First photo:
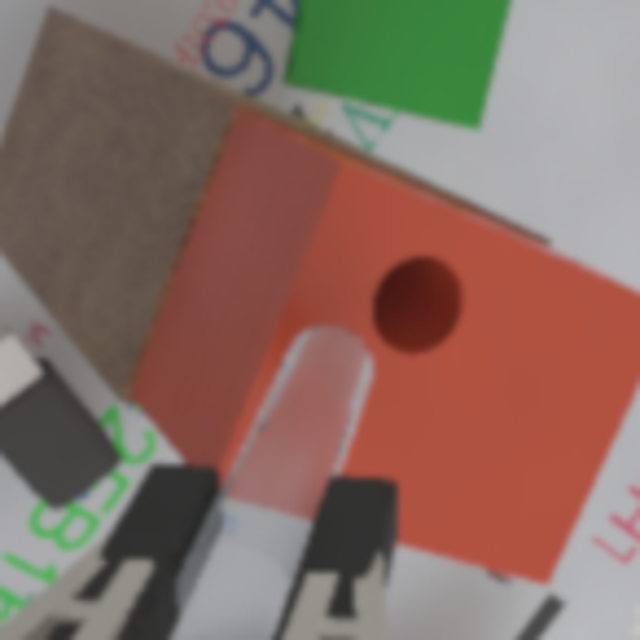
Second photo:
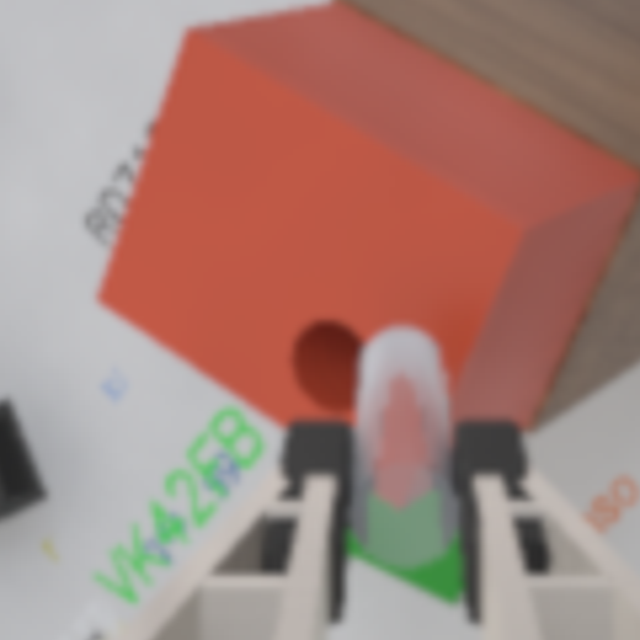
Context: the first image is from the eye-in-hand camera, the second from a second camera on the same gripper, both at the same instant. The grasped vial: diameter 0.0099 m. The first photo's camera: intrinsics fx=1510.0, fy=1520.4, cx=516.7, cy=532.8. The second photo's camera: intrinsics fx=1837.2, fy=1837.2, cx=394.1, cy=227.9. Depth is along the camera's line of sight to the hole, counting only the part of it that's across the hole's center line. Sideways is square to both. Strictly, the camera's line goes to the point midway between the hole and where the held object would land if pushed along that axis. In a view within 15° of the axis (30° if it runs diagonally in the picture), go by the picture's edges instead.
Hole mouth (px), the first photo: [418, 305]
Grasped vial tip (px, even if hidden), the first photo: [331, 364]
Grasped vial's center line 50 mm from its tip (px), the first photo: [245, 573]
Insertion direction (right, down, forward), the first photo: [-0.47, -0.39, 0.79]
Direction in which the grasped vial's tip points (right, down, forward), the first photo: [0.04, -0.46, 0.89]
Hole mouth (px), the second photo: [332, 366]
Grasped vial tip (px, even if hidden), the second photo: [401, 366]
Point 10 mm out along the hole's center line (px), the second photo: [289, 388]
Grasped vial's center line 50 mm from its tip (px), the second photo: [404, 500]
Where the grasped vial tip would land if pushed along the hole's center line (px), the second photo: [428, 352]
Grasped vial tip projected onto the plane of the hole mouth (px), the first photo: [310, 347]
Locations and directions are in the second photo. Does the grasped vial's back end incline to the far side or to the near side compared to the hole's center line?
Near side
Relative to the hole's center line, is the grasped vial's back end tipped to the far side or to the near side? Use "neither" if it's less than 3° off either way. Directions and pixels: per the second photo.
Near side
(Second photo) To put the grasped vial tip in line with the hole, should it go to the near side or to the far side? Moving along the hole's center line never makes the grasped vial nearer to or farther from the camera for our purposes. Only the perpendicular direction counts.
Far side
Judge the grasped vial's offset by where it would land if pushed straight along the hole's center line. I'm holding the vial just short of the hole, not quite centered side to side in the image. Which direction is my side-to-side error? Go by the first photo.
Leftward.
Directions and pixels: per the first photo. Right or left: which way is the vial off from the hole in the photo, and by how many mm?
Left, 14.1 mm
